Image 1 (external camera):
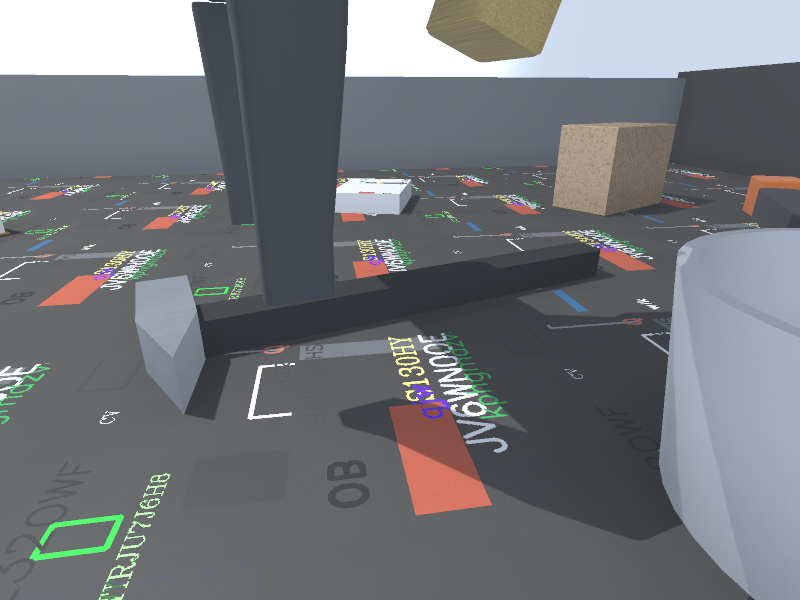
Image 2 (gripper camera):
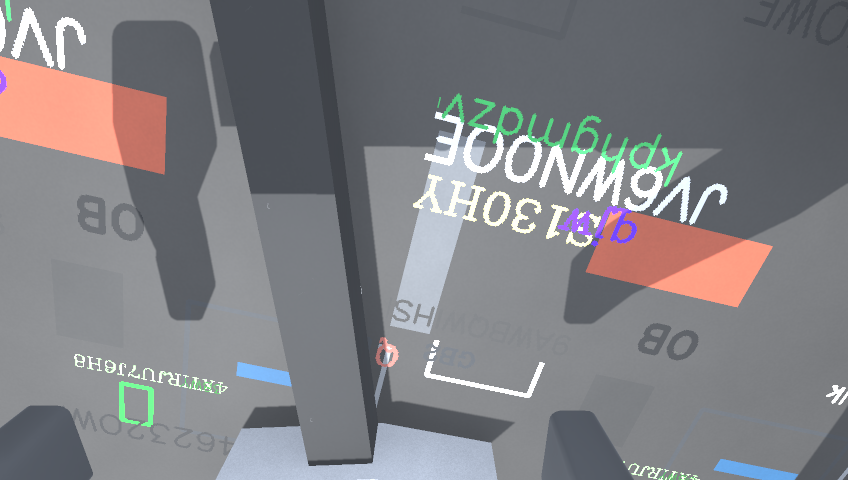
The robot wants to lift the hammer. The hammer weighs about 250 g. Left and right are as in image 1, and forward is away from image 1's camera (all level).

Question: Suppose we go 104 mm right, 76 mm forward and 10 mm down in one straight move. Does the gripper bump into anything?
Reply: No.
